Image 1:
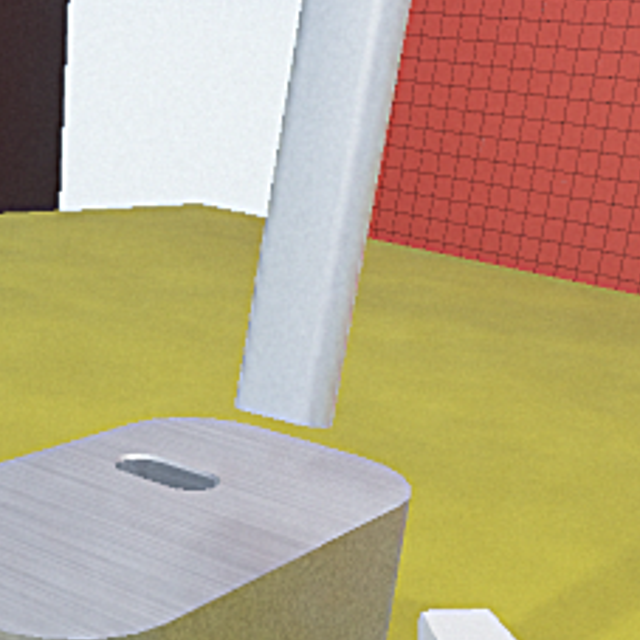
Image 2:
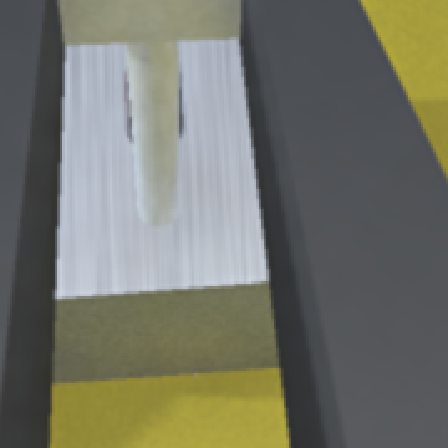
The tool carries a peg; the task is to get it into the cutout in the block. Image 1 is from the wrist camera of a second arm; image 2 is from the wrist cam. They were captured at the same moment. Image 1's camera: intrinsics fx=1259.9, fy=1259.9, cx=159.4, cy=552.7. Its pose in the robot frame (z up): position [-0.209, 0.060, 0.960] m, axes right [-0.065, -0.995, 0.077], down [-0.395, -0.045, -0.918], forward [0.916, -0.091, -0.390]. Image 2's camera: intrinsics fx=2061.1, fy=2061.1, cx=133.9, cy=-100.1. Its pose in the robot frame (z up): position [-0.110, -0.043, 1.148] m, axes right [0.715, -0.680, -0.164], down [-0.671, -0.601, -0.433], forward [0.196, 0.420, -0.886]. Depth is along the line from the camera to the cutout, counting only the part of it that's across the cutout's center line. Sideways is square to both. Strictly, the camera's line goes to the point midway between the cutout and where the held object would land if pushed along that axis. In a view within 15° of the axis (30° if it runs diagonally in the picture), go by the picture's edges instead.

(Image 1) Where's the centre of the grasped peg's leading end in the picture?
(282,416)

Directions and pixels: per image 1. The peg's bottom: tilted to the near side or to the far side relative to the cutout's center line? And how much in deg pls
7° to the near side

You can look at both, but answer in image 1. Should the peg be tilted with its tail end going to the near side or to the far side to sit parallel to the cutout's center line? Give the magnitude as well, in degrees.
7° to the near side

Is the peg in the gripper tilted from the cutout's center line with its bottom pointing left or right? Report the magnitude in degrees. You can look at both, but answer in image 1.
3° left

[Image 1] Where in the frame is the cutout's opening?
(165,471)

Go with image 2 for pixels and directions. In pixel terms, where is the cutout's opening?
(154,101)

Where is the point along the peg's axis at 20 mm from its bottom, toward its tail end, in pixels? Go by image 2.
(155,117)

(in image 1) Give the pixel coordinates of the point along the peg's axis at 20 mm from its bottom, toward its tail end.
(316,220)

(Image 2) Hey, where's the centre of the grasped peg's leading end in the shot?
(158,181)

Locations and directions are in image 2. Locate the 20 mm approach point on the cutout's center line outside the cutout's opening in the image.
(127,40)

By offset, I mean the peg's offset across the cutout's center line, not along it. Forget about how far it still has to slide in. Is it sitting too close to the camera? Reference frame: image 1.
Yes

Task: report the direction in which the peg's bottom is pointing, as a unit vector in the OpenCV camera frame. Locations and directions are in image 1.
[-0.15, 0.95, 0.27]

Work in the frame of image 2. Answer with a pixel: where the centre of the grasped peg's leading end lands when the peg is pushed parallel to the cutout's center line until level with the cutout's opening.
(170,206)

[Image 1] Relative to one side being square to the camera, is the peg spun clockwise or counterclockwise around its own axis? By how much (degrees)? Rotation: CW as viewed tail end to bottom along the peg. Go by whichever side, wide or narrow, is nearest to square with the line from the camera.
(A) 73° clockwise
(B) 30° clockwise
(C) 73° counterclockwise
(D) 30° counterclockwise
B

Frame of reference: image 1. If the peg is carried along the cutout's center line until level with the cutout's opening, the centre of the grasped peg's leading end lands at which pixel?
(272,501)

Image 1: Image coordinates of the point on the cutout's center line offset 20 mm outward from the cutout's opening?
(180,294)
